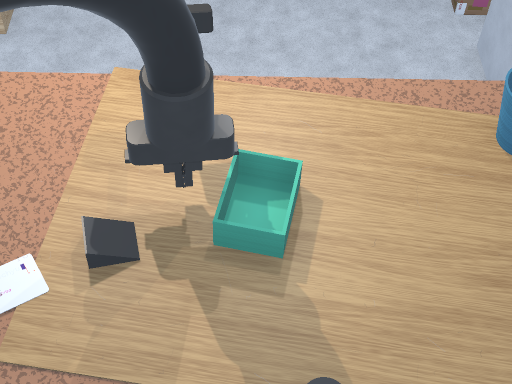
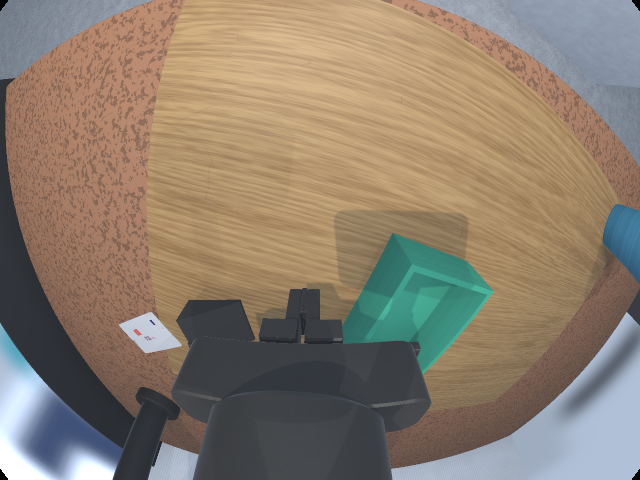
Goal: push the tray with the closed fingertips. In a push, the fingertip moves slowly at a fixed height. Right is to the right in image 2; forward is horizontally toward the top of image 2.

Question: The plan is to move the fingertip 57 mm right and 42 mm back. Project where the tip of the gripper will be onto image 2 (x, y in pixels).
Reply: (383, 339)

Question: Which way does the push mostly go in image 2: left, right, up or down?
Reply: right

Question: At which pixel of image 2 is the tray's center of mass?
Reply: (407, 312)

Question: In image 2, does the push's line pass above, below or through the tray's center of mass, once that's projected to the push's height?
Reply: Below it

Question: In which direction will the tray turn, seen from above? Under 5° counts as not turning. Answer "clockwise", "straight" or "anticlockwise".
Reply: anticlockwise

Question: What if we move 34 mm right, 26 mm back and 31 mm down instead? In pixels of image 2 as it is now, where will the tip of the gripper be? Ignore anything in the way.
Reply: (350, 299)
